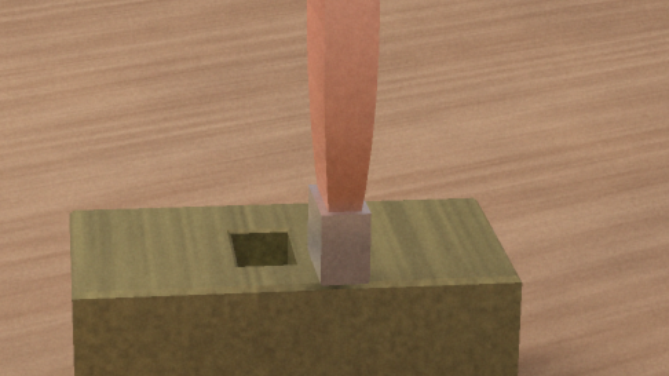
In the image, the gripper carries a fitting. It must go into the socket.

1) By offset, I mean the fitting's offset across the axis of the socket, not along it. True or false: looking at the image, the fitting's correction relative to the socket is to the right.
False
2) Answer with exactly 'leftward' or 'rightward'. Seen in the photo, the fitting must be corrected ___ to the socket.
leftward
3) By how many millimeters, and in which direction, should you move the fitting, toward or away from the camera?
12 mm away from the camera
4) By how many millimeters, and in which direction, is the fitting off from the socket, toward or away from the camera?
12 mm toward the camera
